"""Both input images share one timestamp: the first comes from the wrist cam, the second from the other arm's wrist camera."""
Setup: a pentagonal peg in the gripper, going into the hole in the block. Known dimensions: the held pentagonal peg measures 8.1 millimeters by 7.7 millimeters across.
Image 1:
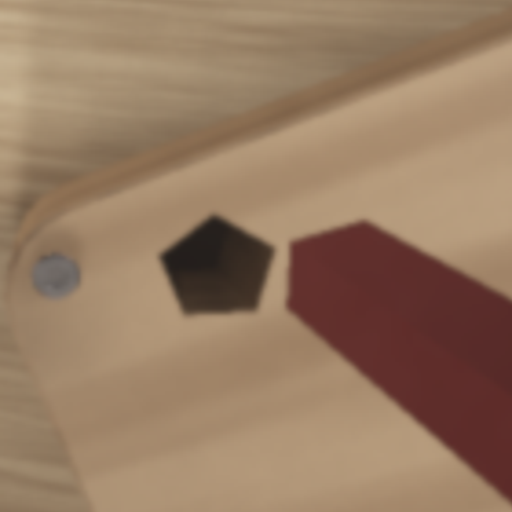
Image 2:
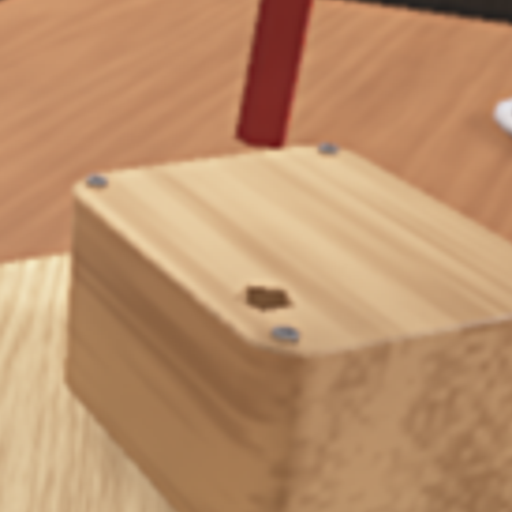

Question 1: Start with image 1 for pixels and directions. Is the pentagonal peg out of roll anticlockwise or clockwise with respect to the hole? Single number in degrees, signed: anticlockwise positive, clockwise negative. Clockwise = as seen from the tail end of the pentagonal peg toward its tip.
-23
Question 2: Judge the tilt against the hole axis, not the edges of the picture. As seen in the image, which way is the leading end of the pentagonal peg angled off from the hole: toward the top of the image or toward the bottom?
top
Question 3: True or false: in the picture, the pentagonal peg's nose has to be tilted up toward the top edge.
False
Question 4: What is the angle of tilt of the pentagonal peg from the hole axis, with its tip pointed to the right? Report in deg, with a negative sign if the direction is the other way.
-6
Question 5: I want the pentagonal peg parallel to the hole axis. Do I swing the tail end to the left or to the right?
Left
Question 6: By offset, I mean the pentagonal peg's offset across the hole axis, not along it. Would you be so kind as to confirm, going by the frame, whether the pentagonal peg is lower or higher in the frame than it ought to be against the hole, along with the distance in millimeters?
Higher, 2 mm
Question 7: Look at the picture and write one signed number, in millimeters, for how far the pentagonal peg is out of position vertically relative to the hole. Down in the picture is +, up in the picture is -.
-2 mm
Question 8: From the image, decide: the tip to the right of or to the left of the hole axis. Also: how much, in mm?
6 mm right
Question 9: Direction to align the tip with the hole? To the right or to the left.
Left
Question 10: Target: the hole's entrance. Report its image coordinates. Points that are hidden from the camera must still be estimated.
(217, 268)
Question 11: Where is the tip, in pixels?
(340, 274)
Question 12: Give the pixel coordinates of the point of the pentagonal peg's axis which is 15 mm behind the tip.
(412, 324)
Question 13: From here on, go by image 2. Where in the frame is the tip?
(261, 143)
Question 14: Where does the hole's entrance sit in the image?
(264, 298)
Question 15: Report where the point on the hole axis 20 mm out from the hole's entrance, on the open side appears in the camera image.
(279, 177)
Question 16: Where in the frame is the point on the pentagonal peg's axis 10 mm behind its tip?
(273, 78)
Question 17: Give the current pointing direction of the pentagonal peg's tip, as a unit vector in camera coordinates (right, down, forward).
[-0.11, 0.93, 0.36]
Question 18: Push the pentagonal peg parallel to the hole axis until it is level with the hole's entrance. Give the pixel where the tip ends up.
(245, 281)
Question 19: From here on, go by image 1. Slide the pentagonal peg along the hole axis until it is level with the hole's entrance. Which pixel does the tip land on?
(292, 244)
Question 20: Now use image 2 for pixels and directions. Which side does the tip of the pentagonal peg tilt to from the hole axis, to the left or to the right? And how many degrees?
4° left
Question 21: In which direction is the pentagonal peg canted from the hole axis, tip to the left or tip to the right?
Left
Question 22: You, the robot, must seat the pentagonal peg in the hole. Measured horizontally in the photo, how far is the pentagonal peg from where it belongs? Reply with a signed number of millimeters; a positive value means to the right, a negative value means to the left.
-3 mm
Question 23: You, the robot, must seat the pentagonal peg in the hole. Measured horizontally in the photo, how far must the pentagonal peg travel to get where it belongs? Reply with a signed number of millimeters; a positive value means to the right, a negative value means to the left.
+3 mm
